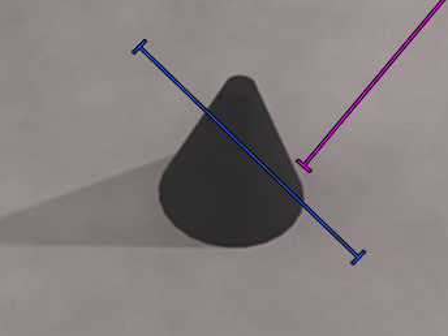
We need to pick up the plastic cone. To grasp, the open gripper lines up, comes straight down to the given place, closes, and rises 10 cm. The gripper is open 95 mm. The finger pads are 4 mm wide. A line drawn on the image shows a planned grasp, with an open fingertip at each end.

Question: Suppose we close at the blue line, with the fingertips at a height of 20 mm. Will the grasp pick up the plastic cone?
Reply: Yes.
